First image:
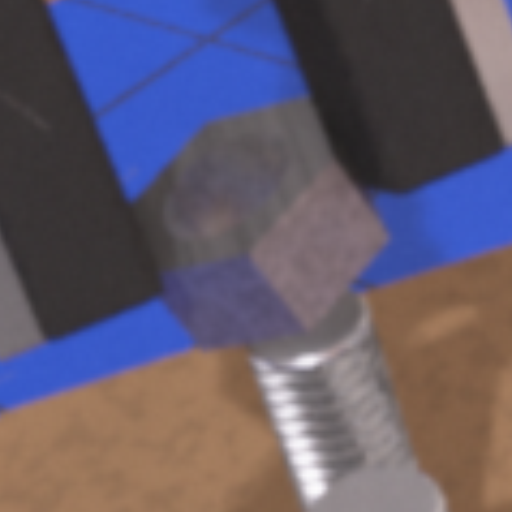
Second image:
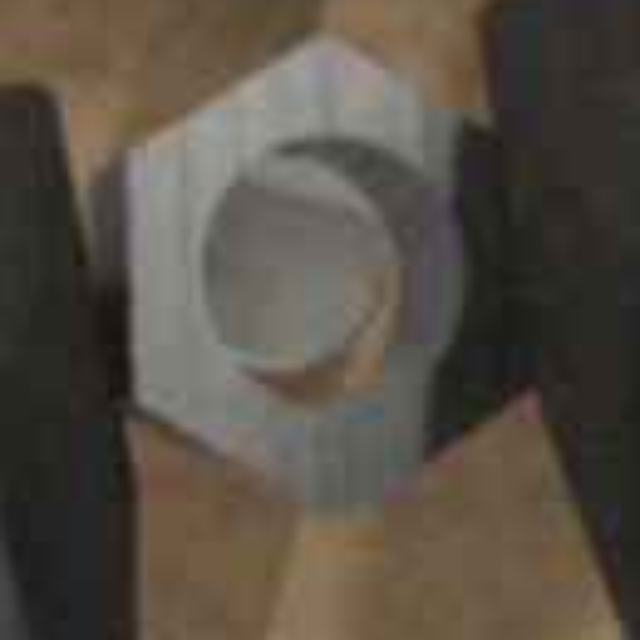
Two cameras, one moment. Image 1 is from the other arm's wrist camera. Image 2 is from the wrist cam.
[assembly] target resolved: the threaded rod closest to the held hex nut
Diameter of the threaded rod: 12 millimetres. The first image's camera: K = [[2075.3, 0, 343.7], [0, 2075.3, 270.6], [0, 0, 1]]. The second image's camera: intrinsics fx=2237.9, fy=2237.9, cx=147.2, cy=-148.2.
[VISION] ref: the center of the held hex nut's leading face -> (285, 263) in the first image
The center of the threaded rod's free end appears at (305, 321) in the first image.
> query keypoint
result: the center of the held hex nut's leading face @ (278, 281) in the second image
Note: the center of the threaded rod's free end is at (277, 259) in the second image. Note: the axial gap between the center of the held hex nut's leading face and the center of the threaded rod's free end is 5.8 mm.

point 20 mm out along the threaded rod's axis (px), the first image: (246, 140)
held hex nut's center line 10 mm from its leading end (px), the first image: (227, 186)
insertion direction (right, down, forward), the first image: [0.24, 0.78, 0.58]
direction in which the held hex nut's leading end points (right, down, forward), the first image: [0.49, 0.66, 0.57]
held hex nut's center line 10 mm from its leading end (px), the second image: (333, 271)
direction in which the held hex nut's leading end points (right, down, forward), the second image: [-0.20, 0.23, 0.95]
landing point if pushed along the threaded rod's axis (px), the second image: (280, 285)
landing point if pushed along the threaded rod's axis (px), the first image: (301, 312)
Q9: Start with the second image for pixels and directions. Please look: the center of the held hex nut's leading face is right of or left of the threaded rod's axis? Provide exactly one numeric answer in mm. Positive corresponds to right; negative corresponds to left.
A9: 0
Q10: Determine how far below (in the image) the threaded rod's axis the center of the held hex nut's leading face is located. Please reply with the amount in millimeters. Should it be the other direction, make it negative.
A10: 1
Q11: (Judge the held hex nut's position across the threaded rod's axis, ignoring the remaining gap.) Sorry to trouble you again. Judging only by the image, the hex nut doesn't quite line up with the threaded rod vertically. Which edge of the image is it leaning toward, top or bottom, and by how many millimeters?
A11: Bottom, 1 mm
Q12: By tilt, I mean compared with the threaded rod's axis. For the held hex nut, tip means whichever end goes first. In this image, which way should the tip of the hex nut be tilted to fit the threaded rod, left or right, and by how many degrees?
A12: Right, 16 degrees
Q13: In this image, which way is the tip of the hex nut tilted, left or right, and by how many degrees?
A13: Left, 16 degrees
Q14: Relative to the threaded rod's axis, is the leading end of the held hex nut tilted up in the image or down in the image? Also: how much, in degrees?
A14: 1° down
